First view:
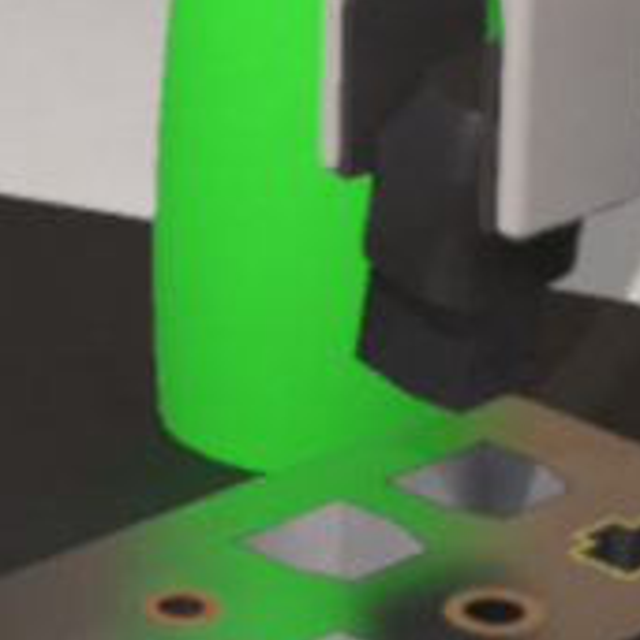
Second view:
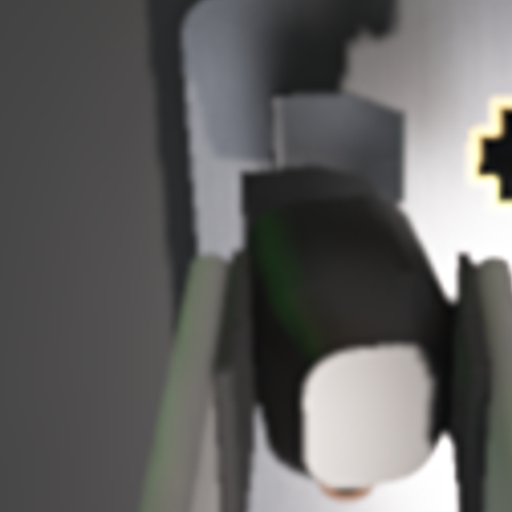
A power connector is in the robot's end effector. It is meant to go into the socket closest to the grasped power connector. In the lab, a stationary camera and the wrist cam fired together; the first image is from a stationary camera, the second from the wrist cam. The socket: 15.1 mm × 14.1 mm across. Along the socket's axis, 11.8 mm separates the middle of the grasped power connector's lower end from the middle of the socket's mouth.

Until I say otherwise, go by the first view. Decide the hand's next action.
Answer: Tilt the power connector's rear end 7° left and 9° away from the camera, pivoting on its tip. Shift the power connector 4 mm right and 1 mm toward the camera. Then push it straight in.
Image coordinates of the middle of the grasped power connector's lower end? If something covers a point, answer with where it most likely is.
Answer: (448, 370)
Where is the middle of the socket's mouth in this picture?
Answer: (486, 482)
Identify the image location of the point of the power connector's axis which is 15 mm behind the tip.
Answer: (469, 245)
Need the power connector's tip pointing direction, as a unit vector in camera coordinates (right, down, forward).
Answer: [-0.12, 0.92, 0.38]
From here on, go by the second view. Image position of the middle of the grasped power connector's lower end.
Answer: (305, 226)
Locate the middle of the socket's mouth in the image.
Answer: (339, 159)
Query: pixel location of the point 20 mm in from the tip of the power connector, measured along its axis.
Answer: (341, 329)
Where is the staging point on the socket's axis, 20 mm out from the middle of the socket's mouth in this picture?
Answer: (337, 241)
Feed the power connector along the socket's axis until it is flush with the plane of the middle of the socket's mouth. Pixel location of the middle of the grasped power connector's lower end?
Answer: (308, 179)
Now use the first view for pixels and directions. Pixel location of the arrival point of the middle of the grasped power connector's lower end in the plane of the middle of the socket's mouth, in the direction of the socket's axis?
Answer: (445, 478)
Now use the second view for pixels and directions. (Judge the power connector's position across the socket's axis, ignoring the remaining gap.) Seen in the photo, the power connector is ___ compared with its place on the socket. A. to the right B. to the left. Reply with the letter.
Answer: B
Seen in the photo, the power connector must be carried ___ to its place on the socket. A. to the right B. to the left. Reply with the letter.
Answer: A
